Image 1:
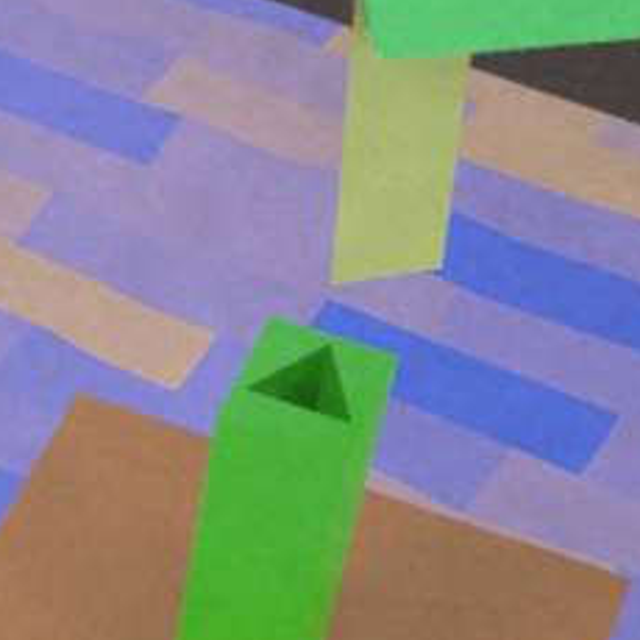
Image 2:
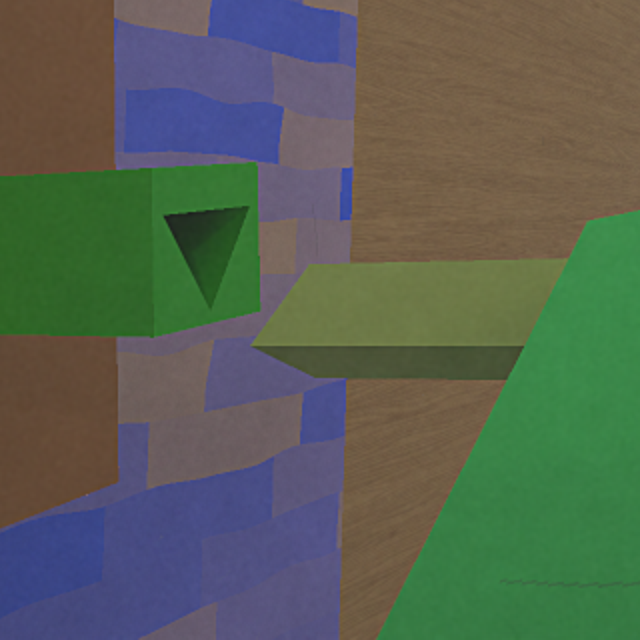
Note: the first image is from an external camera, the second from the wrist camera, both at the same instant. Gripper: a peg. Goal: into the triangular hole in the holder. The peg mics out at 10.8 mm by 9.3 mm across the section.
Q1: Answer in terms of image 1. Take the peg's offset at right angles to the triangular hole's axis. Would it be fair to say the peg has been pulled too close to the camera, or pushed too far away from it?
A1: pushed
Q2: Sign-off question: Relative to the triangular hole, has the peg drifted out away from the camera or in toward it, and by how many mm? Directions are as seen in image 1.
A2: Out away from the camera, 7 mm
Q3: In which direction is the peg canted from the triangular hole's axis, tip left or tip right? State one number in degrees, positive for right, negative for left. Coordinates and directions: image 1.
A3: 6
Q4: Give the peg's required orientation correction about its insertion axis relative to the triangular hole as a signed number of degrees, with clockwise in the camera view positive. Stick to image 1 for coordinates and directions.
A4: 33°
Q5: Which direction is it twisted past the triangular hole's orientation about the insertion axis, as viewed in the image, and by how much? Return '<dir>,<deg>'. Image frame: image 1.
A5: counterclockwise,33
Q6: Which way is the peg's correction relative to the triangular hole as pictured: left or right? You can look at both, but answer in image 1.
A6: Left
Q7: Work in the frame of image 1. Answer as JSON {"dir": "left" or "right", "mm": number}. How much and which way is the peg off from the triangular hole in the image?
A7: {"dir": "right", "mm": 4}
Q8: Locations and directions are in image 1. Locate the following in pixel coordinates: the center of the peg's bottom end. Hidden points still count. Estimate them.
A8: [378, 256]
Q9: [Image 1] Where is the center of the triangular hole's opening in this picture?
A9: [308, 384]
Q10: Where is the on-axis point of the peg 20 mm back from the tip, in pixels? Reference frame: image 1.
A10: [395, 87]
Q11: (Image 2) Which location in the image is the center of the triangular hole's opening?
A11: [209, 243]
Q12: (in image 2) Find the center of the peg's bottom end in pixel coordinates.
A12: [292, 328]
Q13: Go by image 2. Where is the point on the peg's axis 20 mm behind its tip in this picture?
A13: [493, 328]
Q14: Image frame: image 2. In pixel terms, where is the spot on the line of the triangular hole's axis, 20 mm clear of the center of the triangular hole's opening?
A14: [378, 239]
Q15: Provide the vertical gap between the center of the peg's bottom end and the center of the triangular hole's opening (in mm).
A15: 12 mm
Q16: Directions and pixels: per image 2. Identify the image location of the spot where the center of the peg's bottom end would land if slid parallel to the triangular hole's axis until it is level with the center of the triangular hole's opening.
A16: [191, 327]
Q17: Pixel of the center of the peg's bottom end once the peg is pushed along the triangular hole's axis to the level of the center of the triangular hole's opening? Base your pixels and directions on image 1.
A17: [357, 343]
